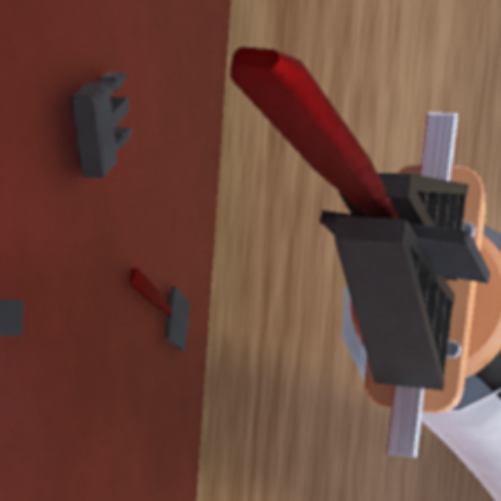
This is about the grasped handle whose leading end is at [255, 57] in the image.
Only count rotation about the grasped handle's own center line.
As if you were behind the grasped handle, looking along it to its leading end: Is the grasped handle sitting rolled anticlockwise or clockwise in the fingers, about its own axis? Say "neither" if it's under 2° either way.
anticlockwise
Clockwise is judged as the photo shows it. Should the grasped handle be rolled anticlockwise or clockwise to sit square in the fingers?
anticlockwise
